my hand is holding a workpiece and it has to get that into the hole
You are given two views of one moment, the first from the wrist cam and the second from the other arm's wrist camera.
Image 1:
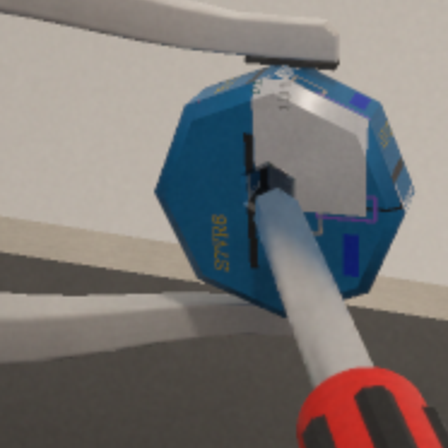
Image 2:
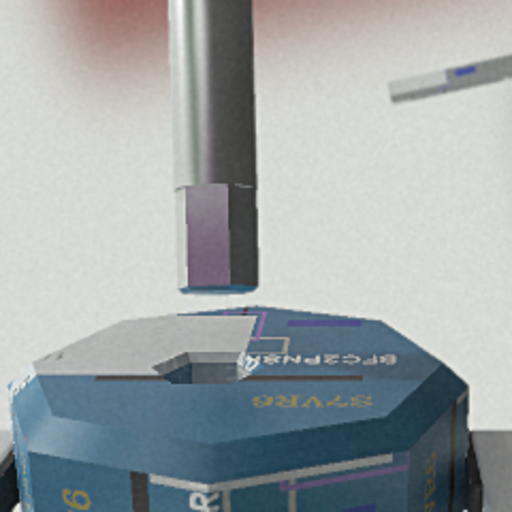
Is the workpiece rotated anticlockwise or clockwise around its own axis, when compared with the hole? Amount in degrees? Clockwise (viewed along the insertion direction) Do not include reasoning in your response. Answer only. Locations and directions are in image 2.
7 deg clockwise
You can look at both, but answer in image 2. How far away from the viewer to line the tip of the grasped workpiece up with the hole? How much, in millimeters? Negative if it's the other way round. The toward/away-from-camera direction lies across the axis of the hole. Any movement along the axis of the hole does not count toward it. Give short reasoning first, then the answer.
Image 2: tip at (218, 292), hole at (208, 367)
Image 1: tip at (275, 209), hole at (268, 191)
Let g be the gap along the axis, d the offset away from image 2's camera, and s the offset to the right in image 2
s ≈ 1.3 mm
In image 2 it looks 7.2 mm out along the axis: 0.95 g + 0.33 d = 7.2
In image 1 it looks 1.8 mm out along the axis: 0.38 g - 0.64 d + 0.67 s = 1.8
Solving: g = 6.7 mm, d = 2.5 mm
=> -2.5
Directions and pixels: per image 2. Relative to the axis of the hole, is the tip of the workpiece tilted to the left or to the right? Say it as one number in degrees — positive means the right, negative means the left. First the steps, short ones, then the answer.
Tip at (218, 292)
20 mm back along its center line: (213, 89)
If it were straight, that would be at (209, 83)
The difference has a component of 3.8 px to the right
At about 10.61 px/mm, that's 3.8 / 10.61 = 0.4 mm
Its back end leans asin(0.4 / 20) = 1° that way, so its tip points to the left
=> -1
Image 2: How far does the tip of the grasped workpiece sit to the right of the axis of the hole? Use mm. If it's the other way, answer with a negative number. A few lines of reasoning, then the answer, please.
Tip at (218, 292), hole at (208, 367)
Gap along the axis ≈ 6.7 mm
Pushed straight in, it lands at (221, 358)
Its miss has a component of 13.3 px to the right
Scale that way ≈ 10.27 px/mm
Offset = 13.3 / 10.27 = 1.3 mm
=> 1.3
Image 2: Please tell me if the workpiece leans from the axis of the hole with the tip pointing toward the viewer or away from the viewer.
toward
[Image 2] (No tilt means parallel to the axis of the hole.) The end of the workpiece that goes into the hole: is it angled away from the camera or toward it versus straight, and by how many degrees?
Toward the camera, 19°
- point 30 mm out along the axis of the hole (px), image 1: (225, 249)
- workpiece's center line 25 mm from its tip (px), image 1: (294, 257)
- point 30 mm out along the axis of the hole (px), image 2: (193, 47)
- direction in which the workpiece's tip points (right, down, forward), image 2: [0.03, 1.00, -0.03]
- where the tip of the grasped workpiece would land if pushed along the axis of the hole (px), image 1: (284, 197)
